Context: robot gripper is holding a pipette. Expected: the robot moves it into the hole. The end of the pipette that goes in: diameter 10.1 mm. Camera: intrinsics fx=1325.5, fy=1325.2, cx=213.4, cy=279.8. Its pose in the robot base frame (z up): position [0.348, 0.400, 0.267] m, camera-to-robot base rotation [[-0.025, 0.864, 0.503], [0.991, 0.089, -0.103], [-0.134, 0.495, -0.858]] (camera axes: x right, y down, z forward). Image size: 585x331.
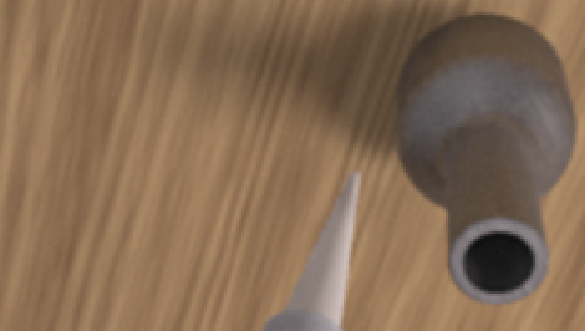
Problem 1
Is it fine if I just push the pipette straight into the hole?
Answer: No. Tilt the pipette's back end 8 degrees right and 12 degrees toward the camera, pivoting on its tip. Shift the pipette 0.0258 m right and 0.0195 m away from the camera. Then slide it straight in.
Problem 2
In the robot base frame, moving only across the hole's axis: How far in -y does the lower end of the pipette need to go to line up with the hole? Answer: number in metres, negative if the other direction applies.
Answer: -0.0279
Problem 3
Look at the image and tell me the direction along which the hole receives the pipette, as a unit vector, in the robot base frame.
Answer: [0.00, 0.00, -1.00]
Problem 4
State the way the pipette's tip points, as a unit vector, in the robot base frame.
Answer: [-0.22, 0.12, -0.97]
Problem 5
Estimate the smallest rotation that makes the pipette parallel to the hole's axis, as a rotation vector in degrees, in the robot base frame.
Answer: [-7, -13, 0]
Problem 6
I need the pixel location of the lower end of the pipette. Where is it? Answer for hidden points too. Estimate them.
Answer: (354, 175)
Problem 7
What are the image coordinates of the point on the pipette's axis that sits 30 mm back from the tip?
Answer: (322, 285)
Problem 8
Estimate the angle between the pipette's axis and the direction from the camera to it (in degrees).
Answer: 39 degrees
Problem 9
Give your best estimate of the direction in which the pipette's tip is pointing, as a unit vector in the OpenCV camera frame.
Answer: [0.25, -0.66, 0.71]
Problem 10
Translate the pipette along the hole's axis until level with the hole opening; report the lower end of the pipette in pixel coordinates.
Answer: (355, 170)
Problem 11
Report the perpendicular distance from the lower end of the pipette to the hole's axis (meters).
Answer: 0.0323 m
